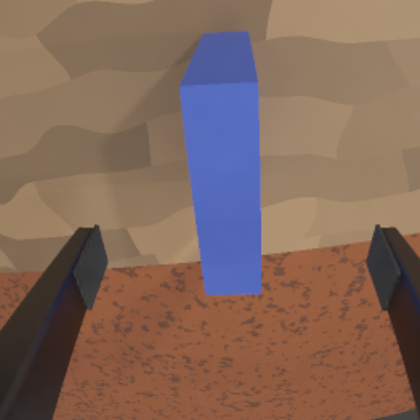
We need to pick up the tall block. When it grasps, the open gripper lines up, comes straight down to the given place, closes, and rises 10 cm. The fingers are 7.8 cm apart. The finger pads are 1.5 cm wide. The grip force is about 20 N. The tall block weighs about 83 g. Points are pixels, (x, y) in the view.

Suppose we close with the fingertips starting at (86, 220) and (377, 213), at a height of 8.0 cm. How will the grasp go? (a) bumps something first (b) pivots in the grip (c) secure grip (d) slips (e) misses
e
